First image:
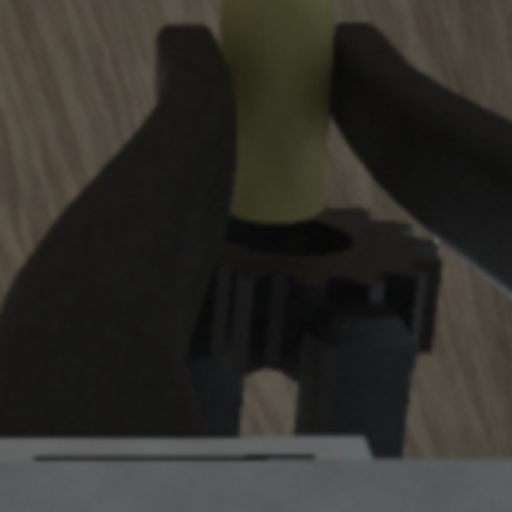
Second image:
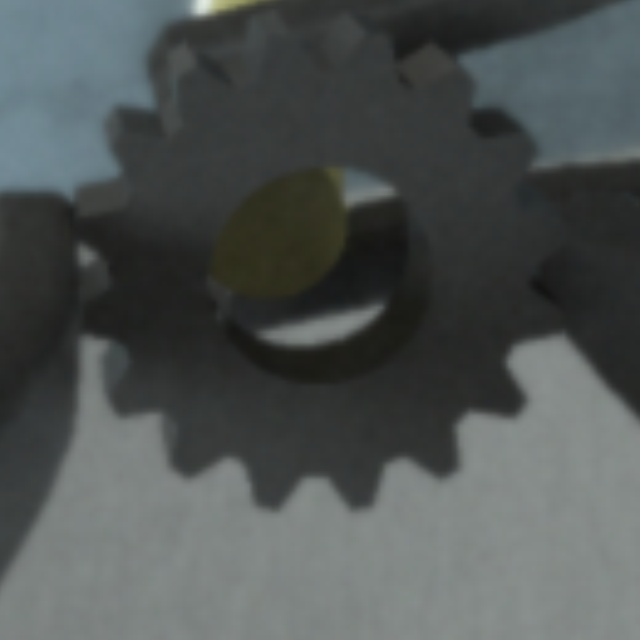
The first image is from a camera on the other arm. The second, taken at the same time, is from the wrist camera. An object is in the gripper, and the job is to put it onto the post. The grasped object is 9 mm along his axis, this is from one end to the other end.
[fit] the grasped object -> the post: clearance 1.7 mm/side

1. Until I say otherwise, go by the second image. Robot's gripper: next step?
Swing the object's tail end 7 degrees to the left and 6 degrees further from the camera, pivoting on its leading end. Shift the object 3 mm to the left. Then guide it straight on.
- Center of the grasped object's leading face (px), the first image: (281, 233)
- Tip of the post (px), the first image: (270, 200)
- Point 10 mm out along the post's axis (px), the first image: (266, 288)
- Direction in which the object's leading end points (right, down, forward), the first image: [0.07, -0.98, -0.17]
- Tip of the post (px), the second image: (265, 223)
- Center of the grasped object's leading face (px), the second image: (303, 242)
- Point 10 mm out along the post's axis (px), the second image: (264, 274)
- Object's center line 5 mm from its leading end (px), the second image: (312, 260)
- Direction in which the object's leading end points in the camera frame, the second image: [0.00, -0.20, 0.98]
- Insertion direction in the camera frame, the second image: [0.11, -0.30, 0.95]
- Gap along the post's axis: 3 mm
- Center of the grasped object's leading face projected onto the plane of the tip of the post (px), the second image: (303, 229)
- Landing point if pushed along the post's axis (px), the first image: (282, 209)
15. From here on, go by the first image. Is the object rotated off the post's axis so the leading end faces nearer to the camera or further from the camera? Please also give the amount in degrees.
8 degrees further
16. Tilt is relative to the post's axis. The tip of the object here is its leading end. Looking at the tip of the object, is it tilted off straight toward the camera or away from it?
Away
